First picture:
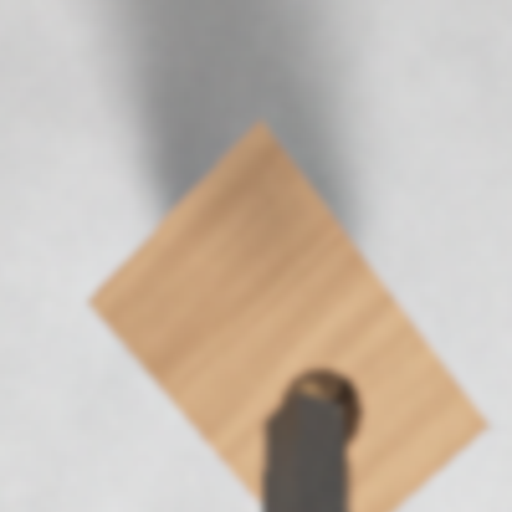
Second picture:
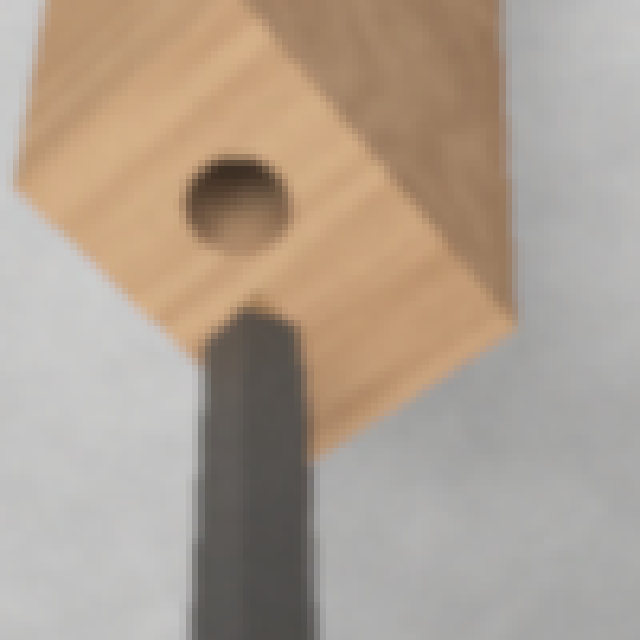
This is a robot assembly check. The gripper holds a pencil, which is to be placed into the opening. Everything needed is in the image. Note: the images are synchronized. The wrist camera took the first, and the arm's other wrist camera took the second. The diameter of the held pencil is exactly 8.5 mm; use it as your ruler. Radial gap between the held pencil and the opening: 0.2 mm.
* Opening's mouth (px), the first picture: (320, 413)
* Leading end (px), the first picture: (307, 383)
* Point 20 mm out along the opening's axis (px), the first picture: (330, 442)
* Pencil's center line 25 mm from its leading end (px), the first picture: (307, 494)
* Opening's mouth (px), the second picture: (238, 207)
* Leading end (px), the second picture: (255, 296)
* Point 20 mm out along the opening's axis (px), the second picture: (226, 371)
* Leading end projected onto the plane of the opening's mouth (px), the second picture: (258, 247)
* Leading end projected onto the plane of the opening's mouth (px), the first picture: (304, 376)

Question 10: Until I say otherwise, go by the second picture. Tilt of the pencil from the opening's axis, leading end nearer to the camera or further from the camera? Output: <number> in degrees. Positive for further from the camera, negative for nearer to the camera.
+15

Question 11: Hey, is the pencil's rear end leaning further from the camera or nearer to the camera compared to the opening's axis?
Nearer

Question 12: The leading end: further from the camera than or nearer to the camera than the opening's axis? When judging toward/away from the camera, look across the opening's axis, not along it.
Further

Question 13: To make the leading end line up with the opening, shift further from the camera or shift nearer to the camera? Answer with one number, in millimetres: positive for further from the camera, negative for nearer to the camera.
-4

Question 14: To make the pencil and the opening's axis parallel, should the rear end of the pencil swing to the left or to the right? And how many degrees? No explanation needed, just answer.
Left, 1°
